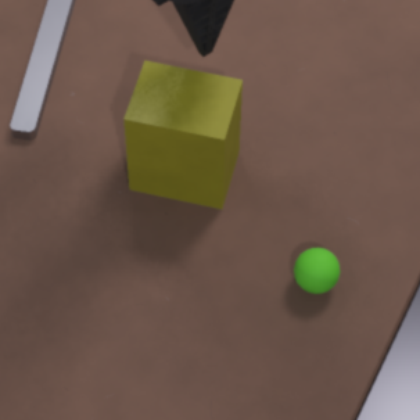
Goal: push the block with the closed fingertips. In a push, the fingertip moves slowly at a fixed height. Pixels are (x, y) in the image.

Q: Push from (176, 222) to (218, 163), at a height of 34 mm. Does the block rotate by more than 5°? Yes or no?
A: Yes
